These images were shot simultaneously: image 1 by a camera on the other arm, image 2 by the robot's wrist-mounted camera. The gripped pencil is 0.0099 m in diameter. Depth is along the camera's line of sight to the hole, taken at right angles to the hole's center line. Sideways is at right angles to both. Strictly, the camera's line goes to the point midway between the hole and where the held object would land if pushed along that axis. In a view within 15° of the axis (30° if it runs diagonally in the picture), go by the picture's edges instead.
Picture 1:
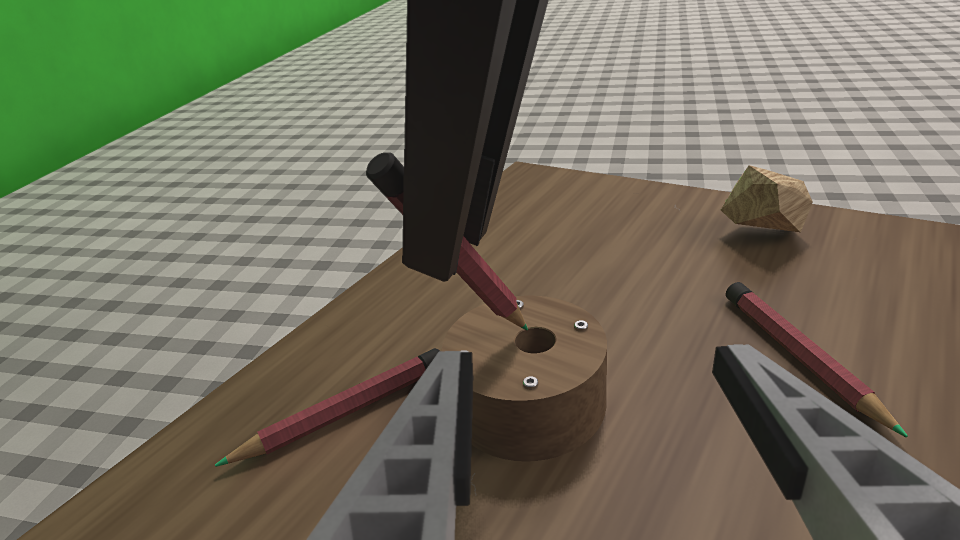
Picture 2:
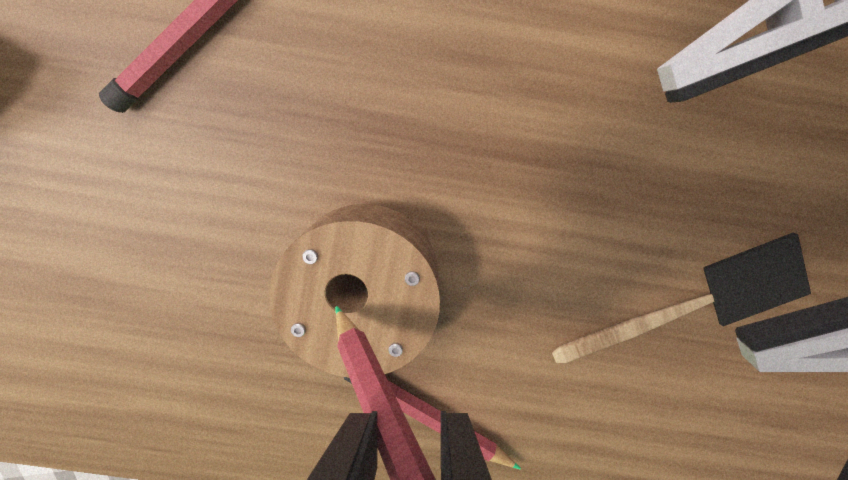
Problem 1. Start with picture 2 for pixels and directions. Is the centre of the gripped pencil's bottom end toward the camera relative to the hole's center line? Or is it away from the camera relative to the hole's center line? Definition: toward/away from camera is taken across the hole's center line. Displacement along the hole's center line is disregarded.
away
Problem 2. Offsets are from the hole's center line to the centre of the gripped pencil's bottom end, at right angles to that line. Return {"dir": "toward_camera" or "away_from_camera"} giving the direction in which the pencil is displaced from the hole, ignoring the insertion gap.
{"dir": "away_from_camera"}
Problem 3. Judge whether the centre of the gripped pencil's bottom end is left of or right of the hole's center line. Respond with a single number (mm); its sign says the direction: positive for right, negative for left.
-1.3
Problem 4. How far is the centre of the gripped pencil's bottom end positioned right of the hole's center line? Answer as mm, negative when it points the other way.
-1.3
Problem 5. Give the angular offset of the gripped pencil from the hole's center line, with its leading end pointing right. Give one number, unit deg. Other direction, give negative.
-29.8
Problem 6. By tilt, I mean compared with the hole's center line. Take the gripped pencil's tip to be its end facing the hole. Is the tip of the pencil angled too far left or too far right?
Too far left
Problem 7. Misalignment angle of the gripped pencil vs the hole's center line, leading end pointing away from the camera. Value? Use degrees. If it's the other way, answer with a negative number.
-1.7
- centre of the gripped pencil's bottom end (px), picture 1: (526, 329)
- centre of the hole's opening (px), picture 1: (535, 339)
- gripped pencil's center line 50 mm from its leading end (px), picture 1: (464, 259)
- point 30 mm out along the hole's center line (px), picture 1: (530, 274)
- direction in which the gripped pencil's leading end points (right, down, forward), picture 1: [0.48, 0.54, 0.69]
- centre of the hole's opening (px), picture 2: (346, 294)
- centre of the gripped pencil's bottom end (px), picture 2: (336, 307)
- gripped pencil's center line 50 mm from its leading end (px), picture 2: (383, 414)
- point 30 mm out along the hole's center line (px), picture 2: (328, 334)
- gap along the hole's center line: 1.3 mm
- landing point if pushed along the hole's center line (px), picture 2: (337, 305)
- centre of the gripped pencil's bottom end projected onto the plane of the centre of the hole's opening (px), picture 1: (527, 331)
